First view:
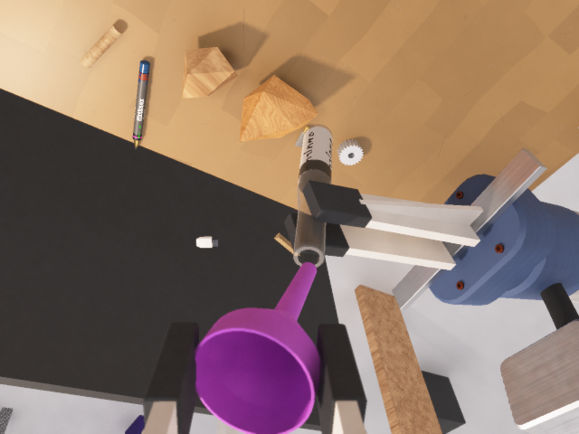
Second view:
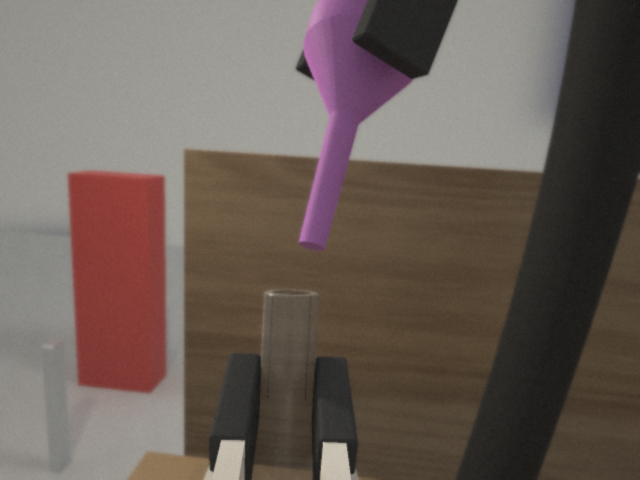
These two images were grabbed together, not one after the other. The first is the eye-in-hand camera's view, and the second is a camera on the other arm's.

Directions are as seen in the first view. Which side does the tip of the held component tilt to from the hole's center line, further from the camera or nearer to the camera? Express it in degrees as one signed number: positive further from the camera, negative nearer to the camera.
18
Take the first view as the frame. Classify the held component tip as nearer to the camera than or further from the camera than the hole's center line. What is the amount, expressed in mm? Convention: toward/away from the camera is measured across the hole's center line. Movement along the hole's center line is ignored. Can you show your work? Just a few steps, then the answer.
The first view: tip at (308, 269), hole at (308, 257)
The second view: tip at (311, 246), hole at (291, 292)
Let g be the gap along the axis, d the offset away from the first view's camera, and s the offset to the right in the first view
s ≈ 0.3 mm
In the first view it looks 5.0 mm out along the axis: 0.69 g + 0.72 d = 5.0
In the second view it looks 12.3 mm out along the axis: 0.99 g - 0.05 d - 0.11 s = 12.3
Solving: g = 12.2 mm, d = -4.8 mm
Final answer: nearer, 4.8 mm
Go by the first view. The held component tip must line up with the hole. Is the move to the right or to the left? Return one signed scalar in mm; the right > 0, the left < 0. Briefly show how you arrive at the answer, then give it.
Tip at (308, 269), hole at (308, 257)
Gap along the axis ≈ 12.2 mm
Pushed straight in, it lands at (310, 249)
Its miss has a component of 0.6 px to the right
Scale that way ≈ 2.26 px/mm
Offset = 0.6 / 2.26 = 0.3 mm
Final answer: -0.3
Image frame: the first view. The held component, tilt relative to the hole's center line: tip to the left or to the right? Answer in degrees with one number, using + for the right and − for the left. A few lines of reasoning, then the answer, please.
Tip at (308, 269)
50 mm back along its center line: (272, 340)
If it were straight, that would be at (300, 379)
The difference has a component of 29.7 px to the left
At about 3.13 px/mm, that's 29.7 / 3.13 = 9.5 mm
Its back end leans asin(9.5 / 50) = 11° that way, so its tip points to the right
Final answer: 11
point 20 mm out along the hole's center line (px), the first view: (306, 291)
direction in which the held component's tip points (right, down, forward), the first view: [0.26, -0.32, 0.91]
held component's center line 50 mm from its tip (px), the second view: (352, 87)
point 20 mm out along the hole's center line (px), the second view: (295, 215)
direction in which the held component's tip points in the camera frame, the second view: [-0.23, 0.92, -0.30]
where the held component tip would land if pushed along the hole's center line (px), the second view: (309, 292)
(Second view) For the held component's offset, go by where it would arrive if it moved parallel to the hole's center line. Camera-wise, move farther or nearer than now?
Nearer
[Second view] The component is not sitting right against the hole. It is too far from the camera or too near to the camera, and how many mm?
Too far from the camera, by 1.7 mm.
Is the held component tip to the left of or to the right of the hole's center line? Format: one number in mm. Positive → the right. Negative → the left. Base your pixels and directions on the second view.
4.5
